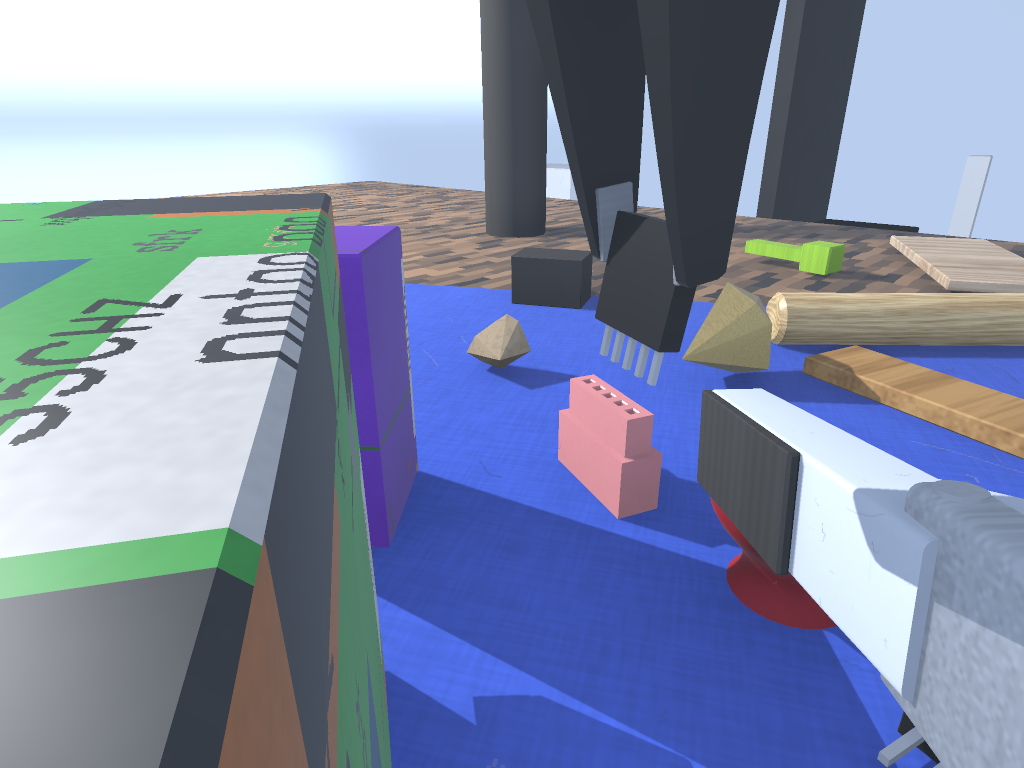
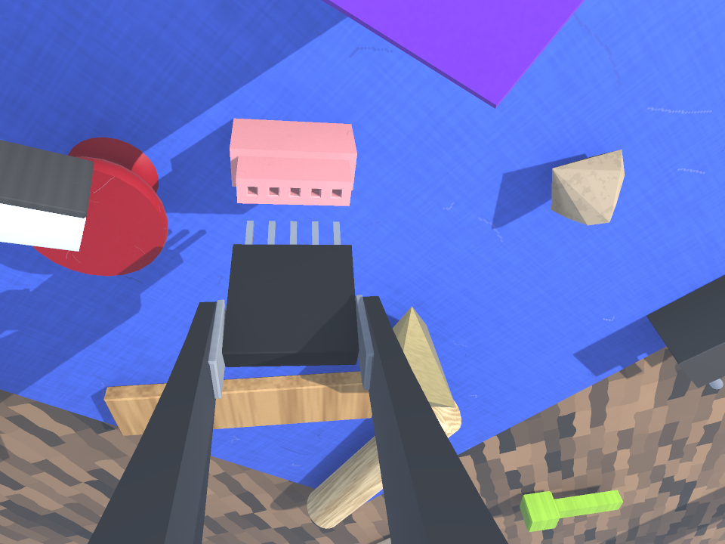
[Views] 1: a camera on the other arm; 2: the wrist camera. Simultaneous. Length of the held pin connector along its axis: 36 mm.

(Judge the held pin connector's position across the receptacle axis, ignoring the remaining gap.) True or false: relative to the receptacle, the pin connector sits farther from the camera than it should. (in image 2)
True

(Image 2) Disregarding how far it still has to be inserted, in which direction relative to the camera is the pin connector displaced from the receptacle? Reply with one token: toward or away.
away

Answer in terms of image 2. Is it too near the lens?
No

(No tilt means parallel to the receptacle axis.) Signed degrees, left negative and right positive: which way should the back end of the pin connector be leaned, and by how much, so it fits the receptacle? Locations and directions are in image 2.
+2°

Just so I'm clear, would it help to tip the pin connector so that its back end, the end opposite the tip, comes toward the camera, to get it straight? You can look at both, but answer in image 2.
Yes

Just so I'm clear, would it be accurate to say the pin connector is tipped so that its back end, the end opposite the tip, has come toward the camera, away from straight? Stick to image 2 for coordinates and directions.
No

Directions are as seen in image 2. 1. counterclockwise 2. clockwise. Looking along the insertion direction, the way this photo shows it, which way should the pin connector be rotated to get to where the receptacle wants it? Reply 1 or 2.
2

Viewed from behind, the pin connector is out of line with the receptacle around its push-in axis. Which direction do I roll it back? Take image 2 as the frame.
Clockwise

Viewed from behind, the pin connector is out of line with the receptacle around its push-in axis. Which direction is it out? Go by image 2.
Counterclockwise
